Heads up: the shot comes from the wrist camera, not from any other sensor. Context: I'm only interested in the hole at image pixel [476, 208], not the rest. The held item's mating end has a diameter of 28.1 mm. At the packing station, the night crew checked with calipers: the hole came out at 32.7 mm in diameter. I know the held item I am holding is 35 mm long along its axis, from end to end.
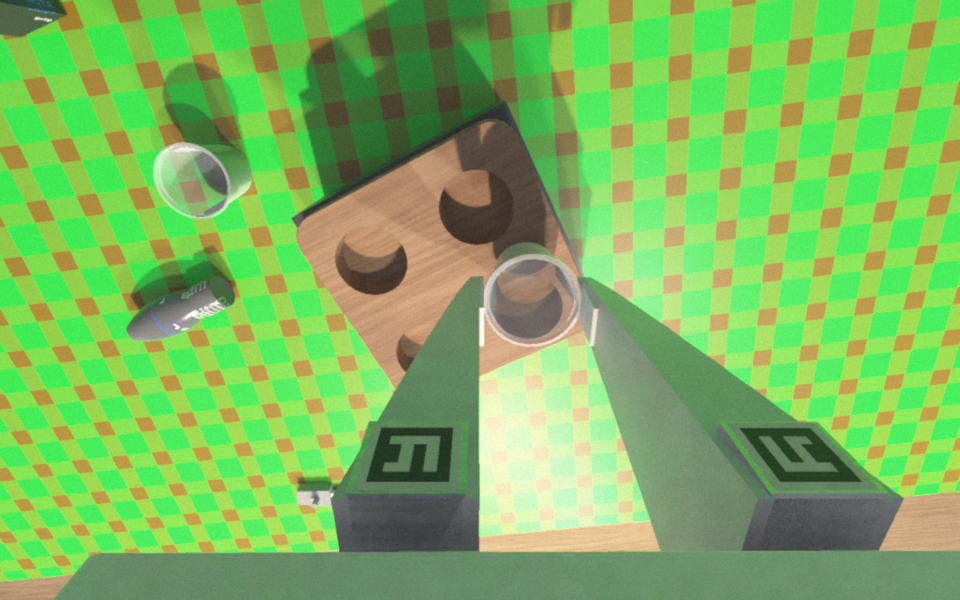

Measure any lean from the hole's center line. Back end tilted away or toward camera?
toward
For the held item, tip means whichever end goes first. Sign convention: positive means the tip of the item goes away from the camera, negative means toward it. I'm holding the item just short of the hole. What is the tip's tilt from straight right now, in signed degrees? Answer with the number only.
3
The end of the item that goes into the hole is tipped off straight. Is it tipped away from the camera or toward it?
away
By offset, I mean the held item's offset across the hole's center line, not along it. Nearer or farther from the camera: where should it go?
nearer
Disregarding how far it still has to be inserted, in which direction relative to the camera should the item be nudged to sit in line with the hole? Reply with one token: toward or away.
toward
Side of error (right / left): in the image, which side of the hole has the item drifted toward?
Right
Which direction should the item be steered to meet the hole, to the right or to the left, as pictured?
It should be steered to the left.
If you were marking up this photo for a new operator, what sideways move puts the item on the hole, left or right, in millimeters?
Left, 17.5 mm
